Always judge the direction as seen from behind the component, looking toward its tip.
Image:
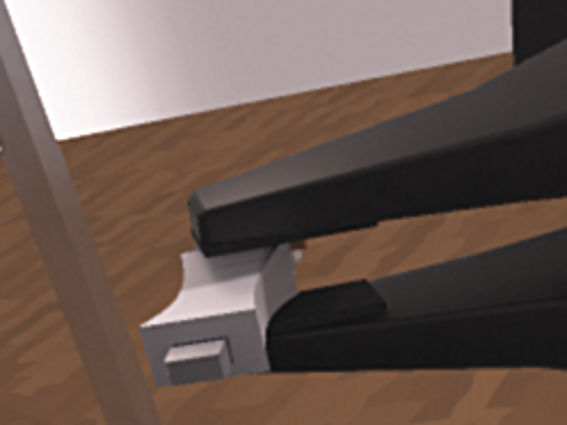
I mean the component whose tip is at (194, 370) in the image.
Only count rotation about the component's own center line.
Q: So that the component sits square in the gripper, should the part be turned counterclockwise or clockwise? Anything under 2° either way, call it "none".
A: counterclockwise
